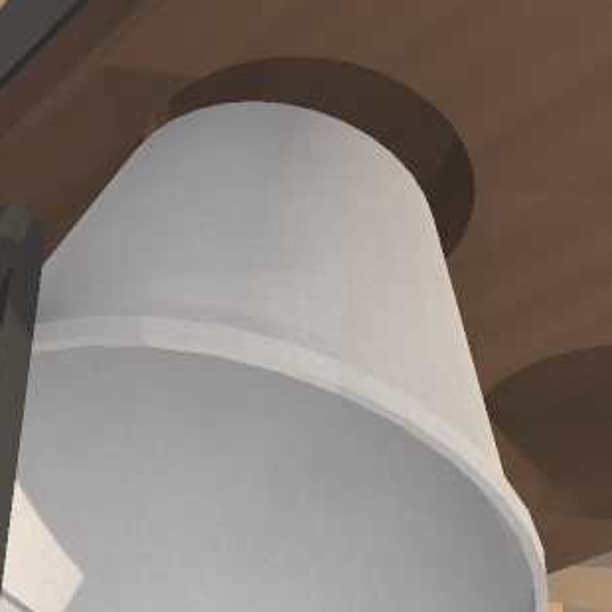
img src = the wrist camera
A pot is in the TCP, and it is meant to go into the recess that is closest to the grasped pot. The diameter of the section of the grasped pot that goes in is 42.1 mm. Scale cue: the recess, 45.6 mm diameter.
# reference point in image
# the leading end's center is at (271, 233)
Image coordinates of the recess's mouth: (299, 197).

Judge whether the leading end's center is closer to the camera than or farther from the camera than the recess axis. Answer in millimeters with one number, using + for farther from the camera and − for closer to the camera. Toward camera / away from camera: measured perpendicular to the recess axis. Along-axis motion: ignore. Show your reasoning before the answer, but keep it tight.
Leading end at (271, 233), recess at (299, 197)
Gap along the axis ≈ 4.2 mm
Pushed straight in, it lands at (273, 210)
Its miss has a component of 15.0 px farther from the camera
Scale that way ≈ 5.48 px/mm
Offset = 15.0 / 5.48 = 2.7 mm
Final answer: 2.7
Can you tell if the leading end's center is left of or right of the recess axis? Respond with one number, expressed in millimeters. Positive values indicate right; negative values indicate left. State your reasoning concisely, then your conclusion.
Leading end at (271, 233), recess at (299, 197)
Gap along the axis ≈ 4.2 mm
Pushed straight in, it lands at (273, 210)
Its miss has a component of 25.7 px left
Scale that way ≈ 7.46 px/mm
Offset = 25.7 / 7.46 = 3.4 mm
Final answer: -3.4
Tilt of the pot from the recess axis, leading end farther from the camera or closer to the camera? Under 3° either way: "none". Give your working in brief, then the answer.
If it were straight, the pot would be seen about 46° from end-on
It's seen about 44° from end-on
Its back end leans 46 - 44 = 2° closer to the camera, so its leading end points farther from the camera
Final answer: none
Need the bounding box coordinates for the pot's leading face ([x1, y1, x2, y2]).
[117, 101, 435, 343]
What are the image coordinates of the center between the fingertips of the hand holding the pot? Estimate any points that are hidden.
(218, 392)
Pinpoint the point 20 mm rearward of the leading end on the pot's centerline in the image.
(245, 357)
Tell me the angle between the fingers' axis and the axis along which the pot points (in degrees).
12
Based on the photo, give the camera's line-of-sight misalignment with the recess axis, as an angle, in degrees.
43
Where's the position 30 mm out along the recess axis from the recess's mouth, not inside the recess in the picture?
(292, 396)
